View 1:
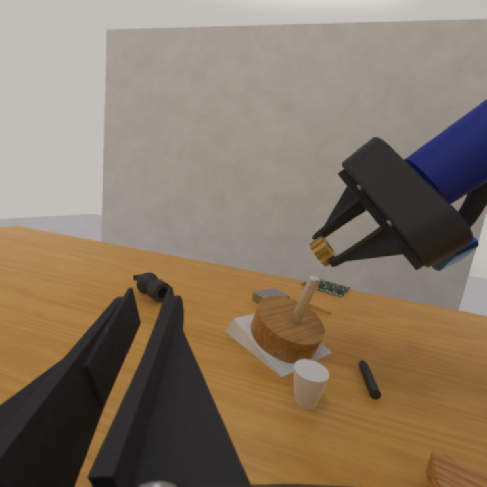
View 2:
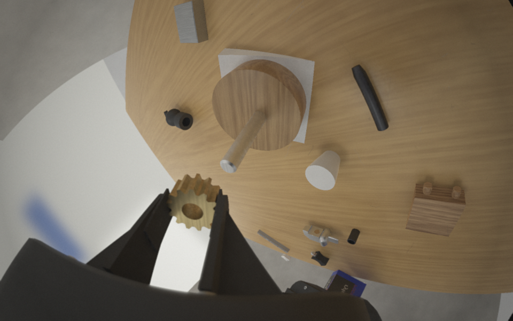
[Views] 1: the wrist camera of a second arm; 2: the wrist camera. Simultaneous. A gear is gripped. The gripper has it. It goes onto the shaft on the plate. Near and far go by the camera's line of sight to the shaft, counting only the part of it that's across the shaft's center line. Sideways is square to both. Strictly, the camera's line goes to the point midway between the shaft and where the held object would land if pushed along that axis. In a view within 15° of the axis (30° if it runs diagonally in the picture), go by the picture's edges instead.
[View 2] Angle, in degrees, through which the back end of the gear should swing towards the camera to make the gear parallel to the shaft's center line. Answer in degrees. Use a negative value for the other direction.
-29
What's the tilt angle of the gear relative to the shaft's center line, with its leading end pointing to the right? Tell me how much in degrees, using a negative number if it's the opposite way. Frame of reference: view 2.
-9
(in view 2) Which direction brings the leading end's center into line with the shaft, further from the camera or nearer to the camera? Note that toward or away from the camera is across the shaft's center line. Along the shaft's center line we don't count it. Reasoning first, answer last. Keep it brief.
View 2: leading end at (198, 195), shaft at (227, 168)
View 1: leading end at (317, 255), shaft at (315, 277)
Let g be the gap along the axis, d the offset away from view 2's camera, and s the offset to the right in view 2
s ≈ -4.7 mm
In view 2 it looks 17.8 mm out along the axis: 0.85 g + 0.53 d + 0.02 s = 17.8
In view 1 it looks -5.8 mm across the axis (right is positive): -0.86 d + 0.5 s = -5.8
Solving: g = 18.6 mm, d = 4.0 mm
Answer: nearer
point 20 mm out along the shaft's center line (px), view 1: (325, 257)
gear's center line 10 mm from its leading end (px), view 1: (328, 248)
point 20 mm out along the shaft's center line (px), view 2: (207, 200)
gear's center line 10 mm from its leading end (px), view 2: (193, 209)
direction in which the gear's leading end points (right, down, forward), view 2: [-0.02, -0.46, 0.89]
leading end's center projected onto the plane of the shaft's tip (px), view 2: (217, 166)
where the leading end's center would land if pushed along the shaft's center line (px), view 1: (309, 273)
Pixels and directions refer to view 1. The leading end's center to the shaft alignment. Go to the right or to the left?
right
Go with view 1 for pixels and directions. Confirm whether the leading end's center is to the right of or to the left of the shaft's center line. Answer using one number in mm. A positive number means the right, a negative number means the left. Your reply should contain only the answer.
-5.7
